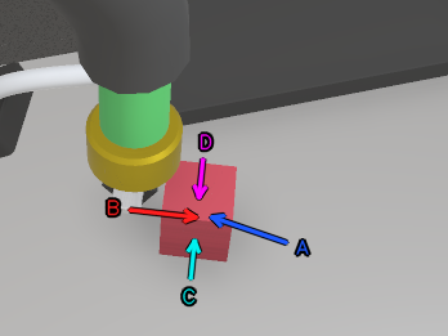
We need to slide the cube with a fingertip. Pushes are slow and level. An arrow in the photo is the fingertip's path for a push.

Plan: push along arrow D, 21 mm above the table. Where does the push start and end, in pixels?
From [203, 159] to [199, 197]

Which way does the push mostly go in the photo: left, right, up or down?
down

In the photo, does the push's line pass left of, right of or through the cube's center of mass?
Through it

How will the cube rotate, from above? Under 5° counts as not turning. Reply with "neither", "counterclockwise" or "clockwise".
neither
